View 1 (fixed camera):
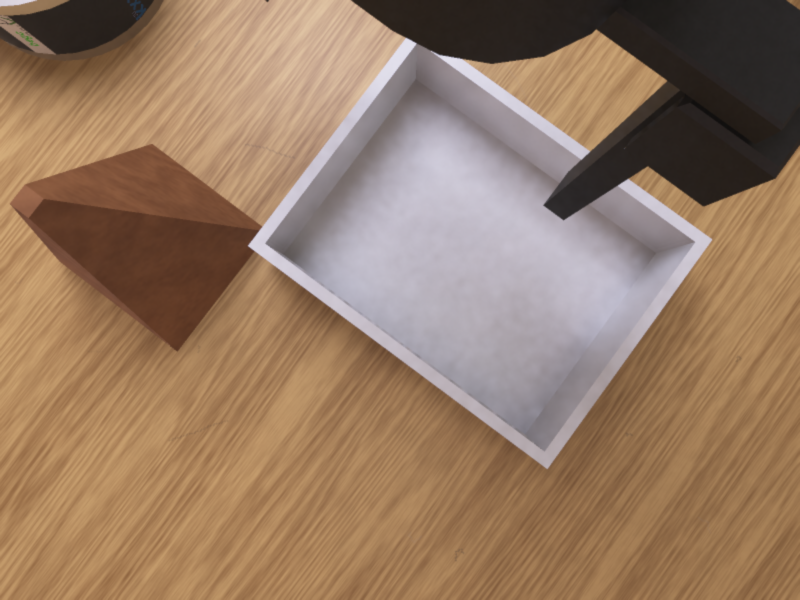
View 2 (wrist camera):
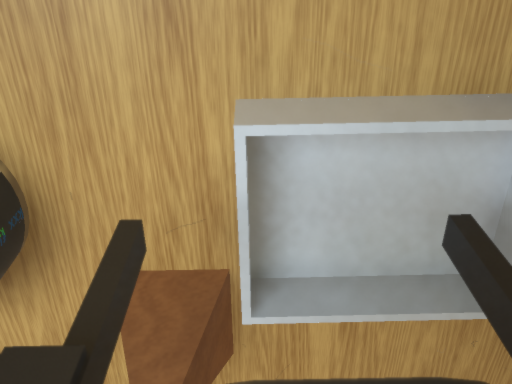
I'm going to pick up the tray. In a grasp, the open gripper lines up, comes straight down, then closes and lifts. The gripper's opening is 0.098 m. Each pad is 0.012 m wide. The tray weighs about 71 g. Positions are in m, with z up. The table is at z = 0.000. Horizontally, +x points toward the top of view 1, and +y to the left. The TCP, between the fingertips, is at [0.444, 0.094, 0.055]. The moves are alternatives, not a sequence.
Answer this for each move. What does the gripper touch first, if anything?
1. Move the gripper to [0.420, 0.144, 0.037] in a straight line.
Nothing
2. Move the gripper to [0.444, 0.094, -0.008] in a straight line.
The tray
